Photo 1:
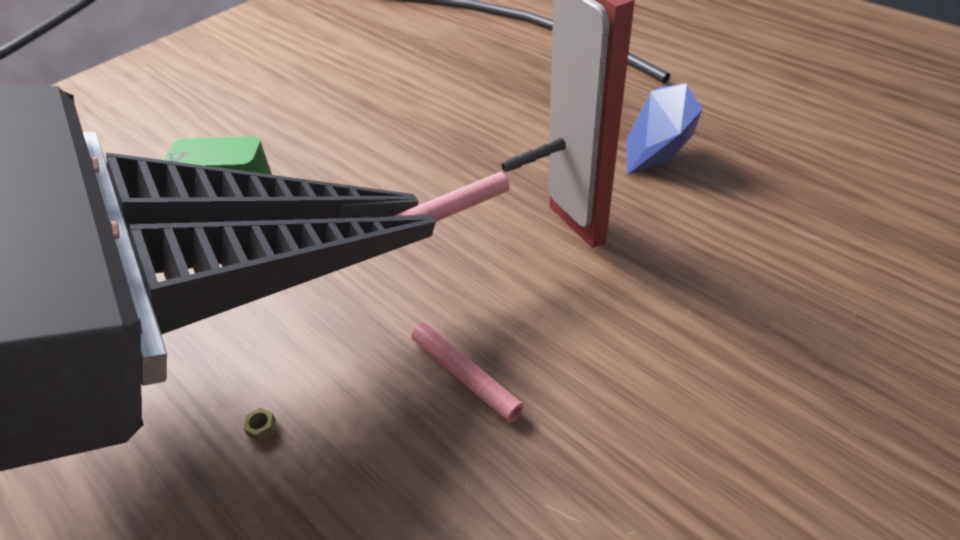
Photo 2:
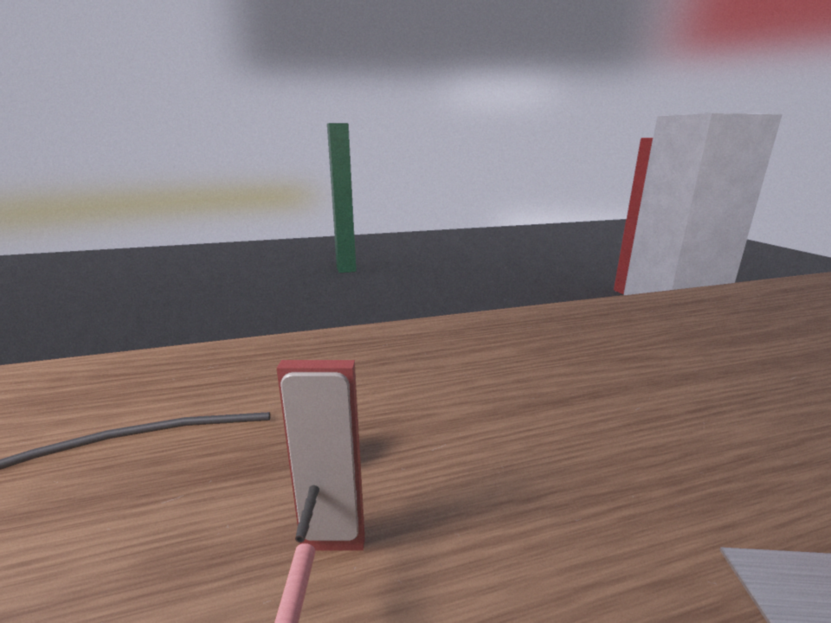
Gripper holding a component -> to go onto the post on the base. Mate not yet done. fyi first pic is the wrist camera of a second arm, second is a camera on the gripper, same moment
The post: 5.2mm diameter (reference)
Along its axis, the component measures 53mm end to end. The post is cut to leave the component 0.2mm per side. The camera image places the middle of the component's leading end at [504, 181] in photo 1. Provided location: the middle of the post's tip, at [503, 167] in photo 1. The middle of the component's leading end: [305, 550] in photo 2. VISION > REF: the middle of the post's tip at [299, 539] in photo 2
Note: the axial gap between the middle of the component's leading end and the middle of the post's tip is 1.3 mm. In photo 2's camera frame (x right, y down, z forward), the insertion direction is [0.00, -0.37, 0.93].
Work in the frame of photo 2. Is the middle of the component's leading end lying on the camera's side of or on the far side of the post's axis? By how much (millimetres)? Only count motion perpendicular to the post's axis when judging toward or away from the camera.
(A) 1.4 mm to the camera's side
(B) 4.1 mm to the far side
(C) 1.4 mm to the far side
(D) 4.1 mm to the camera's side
B
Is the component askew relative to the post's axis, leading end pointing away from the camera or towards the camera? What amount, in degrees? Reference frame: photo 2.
0°
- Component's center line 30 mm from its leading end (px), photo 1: [438, 209]
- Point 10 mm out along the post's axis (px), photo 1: [482, 176]
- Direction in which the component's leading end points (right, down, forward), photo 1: [0.86, -0.40, 0.31]
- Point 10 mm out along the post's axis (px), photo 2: [293, 560]
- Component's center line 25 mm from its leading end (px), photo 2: [290, 609]
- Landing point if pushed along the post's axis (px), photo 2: [306, 547]
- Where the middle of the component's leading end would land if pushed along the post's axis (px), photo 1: [507, 180]
